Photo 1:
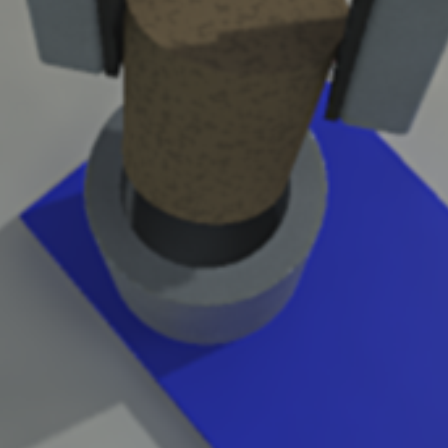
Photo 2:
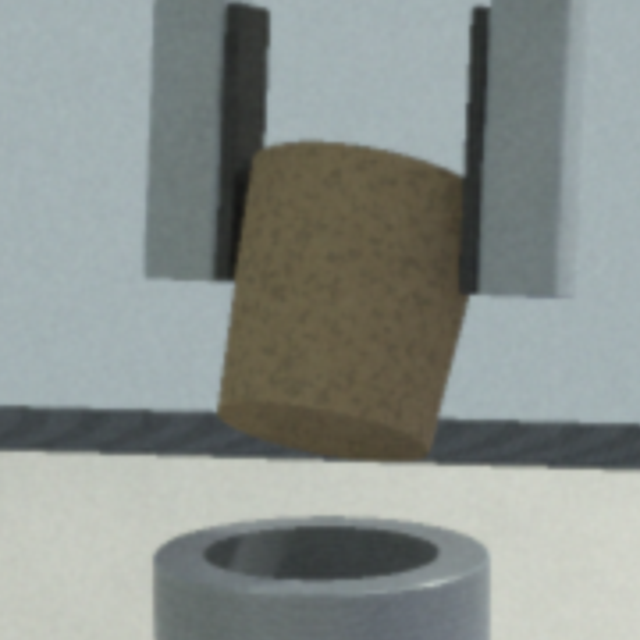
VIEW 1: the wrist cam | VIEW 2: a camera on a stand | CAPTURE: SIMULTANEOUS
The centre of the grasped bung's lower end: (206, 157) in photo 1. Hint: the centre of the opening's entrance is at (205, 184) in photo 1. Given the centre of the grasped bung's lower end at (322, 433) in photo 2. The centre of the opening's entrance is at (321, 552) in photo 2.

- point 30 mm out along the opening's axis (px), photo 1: (204, 132)
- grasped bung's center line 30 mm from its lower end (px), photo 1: (232, 25)
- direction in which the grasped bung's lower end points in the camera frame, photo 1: [-0.11, 0.64, 0.76]
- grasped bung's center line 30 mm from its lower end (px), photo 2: (364, 222)
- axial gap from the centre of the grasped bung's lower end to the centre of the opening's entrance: 16 mm
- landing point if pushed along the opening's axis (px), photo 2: (323, 552)
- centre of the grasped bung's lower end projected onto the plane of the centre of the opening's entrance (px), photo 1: (206, 184)

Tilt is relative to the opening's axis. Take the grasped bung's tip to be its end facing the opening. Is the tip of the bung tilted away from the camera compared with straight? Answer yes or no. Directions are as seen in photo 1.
no

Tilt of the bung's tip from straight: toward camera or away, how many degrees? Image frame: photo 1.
Toward, 25°

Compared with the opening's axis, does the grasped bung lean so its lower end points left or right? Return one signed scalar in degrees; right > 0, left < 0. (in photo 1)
-8

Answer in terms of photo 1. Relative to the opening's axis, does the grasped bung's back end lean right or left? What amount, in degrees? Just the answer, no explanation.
right, 8 degrees

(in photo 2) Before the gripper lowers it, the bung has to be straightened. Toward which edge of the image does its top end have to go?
Left
